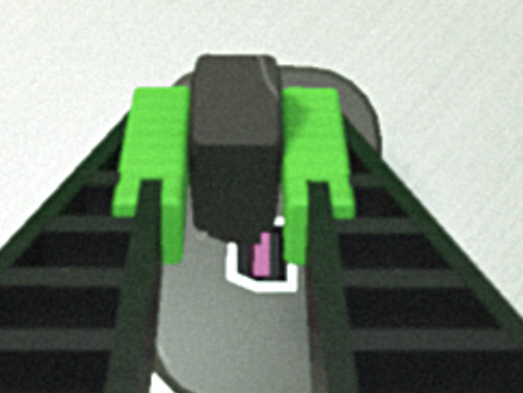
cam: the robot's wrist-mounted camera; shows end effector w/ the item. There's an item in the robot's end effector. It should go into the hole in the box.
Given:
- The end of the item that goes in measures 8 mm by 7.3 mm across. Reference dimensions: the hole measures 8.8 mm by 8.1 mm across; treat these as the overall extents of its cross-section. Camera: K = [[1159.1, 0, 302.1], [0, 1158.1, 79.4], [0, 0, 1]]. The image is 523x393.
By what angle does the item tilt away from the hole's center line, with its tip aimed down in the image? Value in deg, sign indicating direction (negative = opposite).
+12.3

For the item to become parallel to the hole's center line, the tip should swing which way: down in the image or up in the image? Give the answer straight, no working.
Up

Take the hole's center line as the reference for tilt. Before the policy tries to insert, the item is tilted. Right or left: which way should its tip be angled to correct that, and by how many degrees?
Left, 4.6 degrees

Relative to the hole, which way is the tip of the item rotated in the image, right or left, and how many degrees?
Right, 4.6 degrees

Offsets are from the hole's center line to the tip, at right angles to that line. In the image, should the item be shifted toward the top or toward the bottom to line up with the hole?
Toward the bottom

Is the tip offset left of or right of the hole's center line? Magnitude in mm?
Left, 5.6 mm
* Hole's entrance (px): [262, 253]
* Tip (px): [234, 217]
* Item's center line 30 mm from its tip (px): [235, 130]
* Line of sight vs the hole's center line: 8.0°

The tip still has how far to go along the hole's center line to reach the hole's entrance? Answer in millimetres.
Unclear when looking along the axis: about 12 to 30 mm. A look from the side would help.
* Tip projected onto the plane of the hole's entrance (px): [225, 230]
